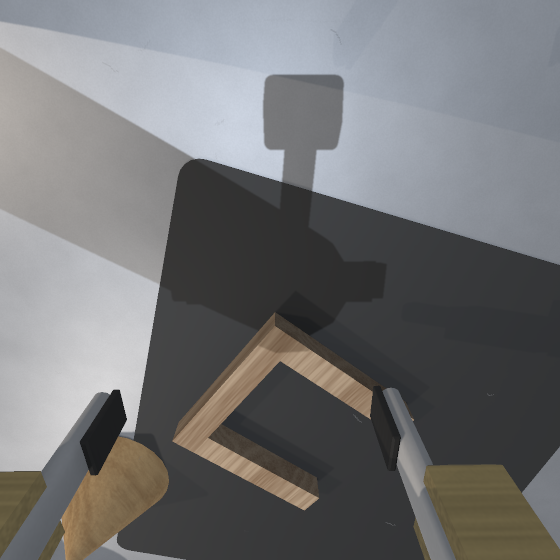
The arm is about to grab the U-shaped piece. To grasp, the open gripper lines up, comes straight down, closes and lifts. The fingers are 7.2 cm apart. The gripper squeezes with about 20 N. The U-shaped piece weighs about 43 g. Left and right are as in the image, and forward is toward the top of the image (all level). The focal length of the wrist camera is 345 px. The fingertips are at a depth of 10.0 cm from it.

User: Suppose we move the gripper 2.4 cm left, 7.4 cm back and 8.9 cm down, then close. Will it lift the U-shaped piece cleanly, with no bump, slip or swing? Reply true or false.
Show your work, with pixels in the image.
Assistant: Open fingertips: [165, 394] and [283, 392]
Their height above the table: 0.8 cm
Way in: clear.
The fingers overlap it by 0.8 cm from their tips.
Width at the pads: 2.8 cm
Once gripped, the pads press on it head-on.
Weight: about 43 g
Center of mass: [276, 412], 3.6 cm horizontally from the middle of where it's gripped
The pads can hold that.
Answer: true
